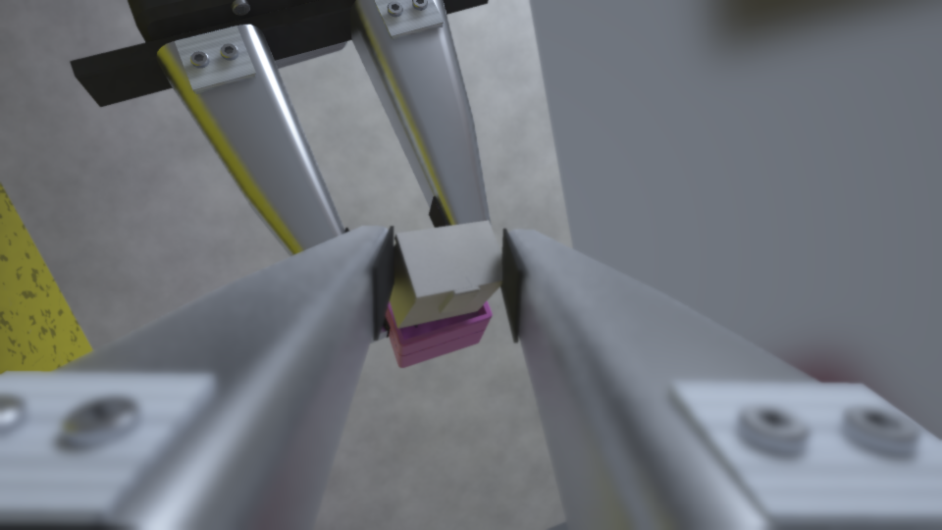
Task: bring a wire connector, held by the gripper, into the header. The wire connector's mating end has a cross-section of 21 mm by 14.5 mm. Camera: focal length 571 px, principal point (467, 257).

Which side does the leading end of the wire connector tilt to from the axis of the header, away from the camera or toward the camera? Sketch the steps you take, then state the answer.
Leading end at (429, 292)
10 mm back along its center line: (441, 275)
If it were straight, that would be at (432, 277)
The difference has a component of 3.8 px away from the camera
At about 4.02 px/mm, that's 3.8 / 4.02 = 0.9 mm
Its tail end leans asin(0.9 / 10) = 5° that way, so its leading end points toward the camera
So: toward
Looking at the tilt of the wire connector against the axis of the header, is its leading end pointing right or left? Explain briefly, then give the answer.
Leading end at (429, 292)
10 mm back along its center line: (441, 275)
If it were straight, that would be at (432, 277)
The difference has a component of 9.1 px right
At about 4.36 px/mm, that's 9.1 / 4.36 = 2.1 mm
Its tail end leans asin(2.1 / 10) = 12° that way, so its leading end points left
So: left
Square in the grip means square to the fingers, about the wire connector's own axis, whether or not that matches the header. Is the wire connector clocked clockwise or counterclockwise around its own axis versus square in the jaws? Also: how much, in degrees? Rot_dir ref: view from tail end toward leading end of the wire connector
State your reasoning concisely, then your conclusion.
Across its leading end, its midline runs from (420, 266) to (438, 319)
Square in the fingers, that would run from (430, 266) to (428, 320)
So it's rolled about 20° counterclockwise
So: counterclockwise, 20°
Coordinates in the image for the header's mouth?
(436, 299)
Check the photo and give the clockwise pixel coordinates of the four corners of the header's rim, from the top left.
(385, 284), (466, 260), (486, 313), (404, 340)
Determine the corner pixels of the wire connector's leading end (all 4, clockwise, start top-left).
(380, 273), (458, 260), (476, 311), (397, 328)
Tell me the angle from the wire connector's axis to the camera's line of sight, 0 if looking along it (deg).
29°
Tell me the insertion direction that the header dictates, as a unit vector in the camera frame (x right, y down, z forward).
[-0.12, 0.41, 0.91]
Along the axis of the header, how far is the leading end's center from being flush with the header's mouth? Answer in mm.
3.8 mm
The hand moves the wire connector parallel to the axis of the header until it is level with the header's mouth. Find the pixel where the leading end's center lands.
(428, 298)
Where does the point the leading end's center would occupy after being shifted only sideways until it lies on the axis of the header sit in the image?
(437, 293)
